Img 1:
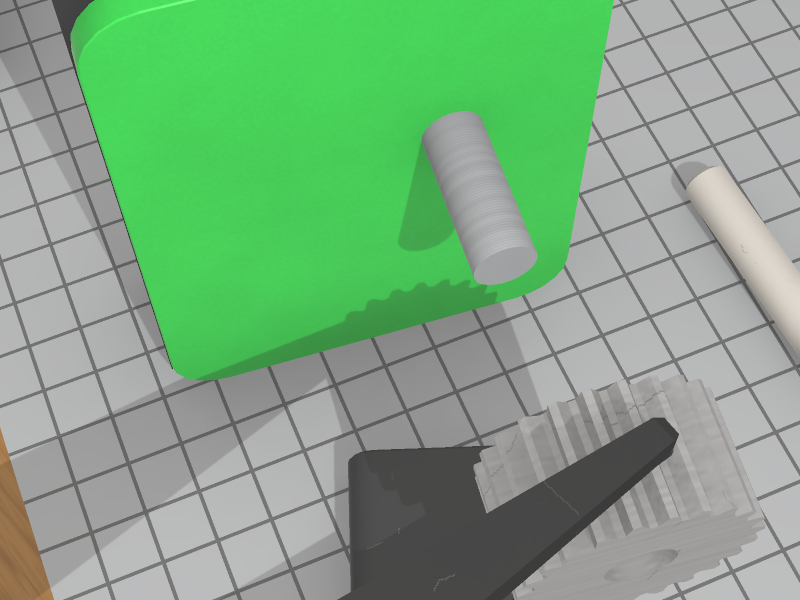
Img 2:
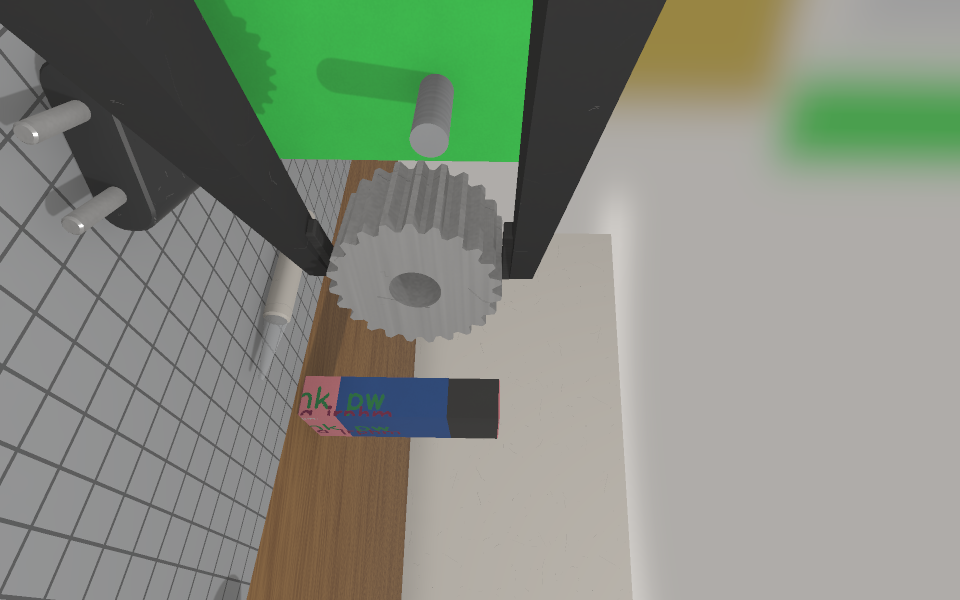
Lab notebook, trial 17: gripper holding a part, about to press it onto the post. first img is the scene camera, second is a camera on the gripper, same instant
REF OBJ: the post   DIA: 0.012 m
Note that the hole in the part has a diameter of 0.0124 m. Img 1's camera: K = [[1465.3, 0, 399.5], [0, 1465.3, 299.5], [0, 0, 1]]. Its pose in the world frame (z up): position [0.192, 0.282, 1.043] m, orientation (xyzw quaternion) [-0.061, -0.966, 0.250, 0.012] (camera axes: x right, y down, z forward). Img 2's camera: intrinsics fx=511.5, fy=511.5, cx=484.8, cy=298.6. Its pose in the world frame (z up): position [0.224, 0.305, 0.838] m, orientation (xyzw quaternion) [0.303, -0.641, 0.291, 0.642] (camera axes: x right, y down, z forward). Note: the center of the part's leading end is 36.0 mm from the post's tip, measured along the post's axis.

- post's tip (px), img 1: (505, 266)
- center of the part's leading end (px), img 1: (592, 436)
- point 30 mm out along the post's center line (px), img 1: (564, 413)
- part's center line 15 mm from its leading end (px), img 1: (623, 519)
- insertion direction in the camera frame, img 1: [-0.29, -0.84, 0.46]
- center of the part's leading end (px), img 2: (425, 226)
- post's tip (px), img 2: (429, 140)
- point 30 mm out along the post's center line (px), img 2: (419, 204)
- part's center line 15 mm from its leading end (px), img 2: (419, 266)
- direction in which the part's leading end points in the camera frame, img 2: [0.03, -0.75, 0.66]
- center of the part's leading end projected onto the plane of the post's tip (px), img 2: (435, 148)
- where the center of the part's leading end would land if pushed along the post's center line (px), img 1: (520, 256)
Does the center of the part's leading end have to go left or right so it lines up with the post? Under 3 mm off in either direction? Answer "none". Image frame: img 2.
none
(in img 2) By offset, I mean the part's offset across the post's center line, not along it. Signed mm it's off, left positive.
-2.3 mm
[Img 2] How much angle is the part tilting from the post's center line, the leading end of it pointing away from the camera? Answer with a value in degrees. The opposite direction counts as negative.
1
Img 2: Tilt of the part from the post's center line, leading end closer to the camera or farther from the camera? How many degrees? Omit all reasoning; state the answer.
1 degree farther
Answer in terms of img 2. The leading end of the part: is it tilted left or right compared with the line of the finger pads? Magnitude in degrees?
1 degree right
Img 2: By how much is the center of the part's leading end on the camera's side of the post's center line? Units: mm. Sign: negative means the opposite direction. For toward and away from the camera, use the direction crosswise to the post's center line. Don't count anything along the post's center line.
-2.2
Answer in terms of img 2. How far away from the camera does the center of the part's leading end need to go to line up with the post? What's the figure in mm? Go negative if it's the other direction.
-2.2
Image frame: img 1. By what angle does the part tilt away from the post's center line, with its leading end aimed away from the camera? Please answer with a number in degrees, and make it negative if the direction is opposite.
0
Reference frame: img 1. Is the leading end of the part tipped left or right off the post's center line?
right
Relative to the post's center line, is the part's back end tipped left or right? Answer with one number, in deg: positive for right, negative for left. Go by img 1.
-2
